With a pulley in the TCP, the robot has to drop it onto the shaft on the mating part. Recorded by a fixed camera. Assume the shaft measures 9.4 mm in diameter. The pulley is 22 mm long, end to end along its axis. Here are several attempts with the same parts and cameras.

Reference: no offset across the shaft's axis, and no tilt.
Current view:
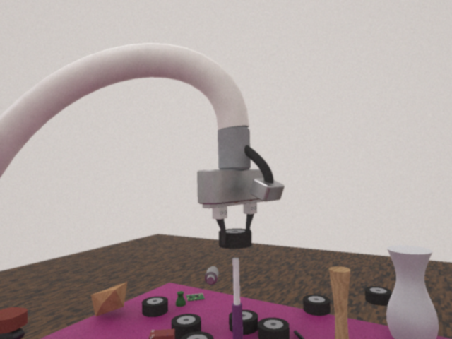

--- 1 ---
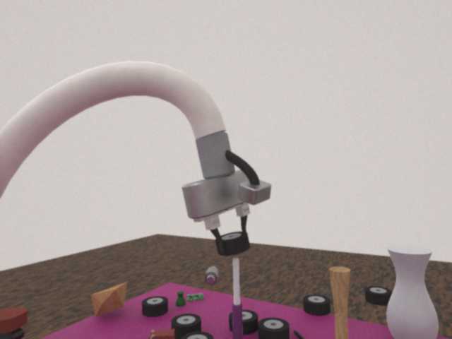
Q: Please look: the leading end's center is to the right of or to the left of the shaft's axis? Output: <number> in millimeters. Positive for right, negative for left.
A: -2
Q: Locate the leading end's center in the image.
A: (234, 250)
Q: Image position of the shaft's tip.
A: (235, 258)
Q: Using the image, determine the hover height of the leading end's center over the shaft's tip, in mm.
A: 13

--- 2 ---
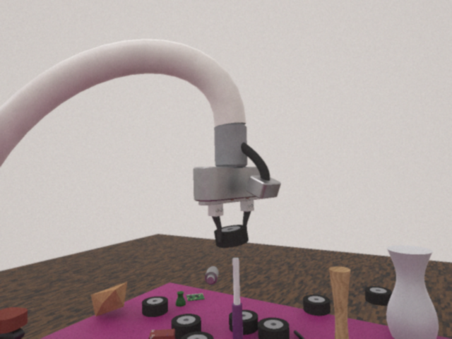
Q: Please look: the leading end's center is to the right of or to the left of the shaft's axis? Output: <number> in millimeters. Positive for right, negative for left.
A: -4
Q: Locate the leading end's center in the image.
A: (232, 242)
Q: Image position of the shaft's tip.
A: (235, 258)
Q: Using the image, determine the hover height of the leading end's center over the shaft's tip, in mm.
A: 24
